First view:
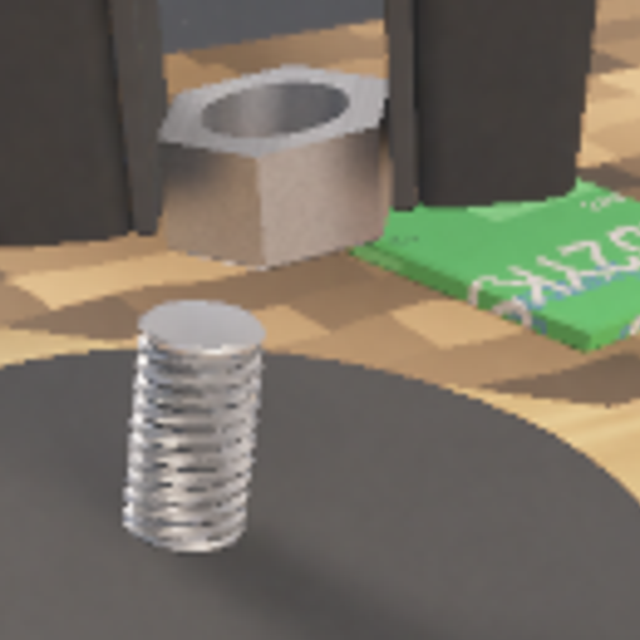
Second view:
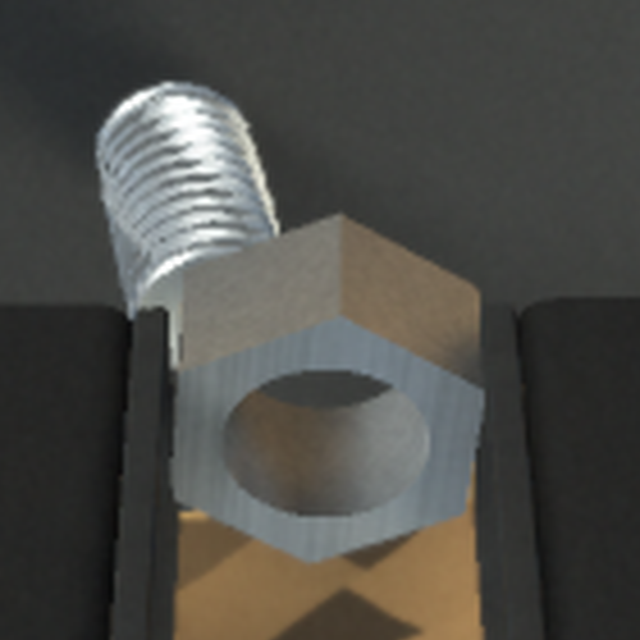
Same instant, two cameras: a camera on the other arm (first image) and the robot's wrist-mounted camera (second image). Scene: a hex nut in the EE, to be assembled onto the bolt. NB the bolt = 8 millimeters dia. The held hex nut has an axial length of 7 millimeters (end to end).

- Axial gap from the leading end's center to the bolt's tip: 5.7 mm
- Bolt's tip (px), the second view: [214, 314]
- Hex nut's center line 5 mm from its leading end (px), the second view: [324, 415]
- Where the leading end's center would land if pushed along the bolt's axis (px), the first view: [271, 313]
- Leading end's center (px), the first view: [282, 222]
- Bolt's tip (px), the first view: [203, 324]
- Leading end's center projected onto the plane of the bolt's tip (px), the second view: [300, 258]
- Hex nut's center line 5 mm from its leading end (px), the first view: [276, 140]
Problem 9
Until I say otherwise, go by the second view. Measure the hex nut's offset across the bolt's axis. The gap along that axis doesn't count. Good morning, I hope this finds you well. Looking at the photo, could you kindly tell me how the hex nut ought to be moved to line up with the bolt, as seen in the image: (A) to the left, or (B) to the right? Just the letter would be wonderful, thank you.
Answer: A
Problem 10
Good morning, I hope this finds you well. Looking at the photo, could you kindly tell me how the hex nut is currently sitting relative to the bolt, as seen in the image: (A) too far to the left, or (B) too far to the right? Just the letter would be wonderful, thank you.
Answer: B
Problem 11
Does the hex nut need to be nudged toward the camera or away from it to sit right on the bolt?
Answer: Away from it
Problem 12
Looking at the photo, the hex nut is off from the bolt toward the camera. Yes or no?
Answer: Yes
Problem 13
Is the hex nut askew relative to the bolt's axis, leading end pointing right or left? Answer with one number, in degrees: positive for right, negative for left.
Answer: 10.6
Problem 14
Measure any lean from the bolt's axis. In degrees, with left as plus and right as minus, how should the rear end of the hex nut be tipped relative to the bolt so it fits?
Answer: -10.6°
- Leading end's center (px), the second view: [323, 336]
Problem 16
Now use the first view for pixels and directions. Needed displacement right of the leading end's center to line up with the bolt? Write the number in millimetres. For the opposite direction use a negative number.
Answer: -4.1
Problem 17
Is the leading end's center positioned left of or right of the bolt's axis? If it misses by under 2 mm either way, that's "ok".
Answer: Right
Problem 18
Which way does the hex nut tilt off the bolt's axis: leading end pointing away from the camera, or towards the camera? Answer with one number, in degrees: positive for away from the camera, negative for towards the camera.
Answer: 1.9
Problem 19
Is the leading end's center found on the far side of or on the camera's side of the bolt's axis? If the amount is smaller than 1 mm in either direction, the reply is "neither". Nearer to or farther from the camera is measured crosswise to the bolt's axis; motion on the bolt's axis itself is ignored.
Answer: Far side
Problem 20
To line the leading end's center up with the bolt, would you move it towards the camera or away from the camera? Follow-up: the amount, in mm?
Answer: 2.7 mm towards
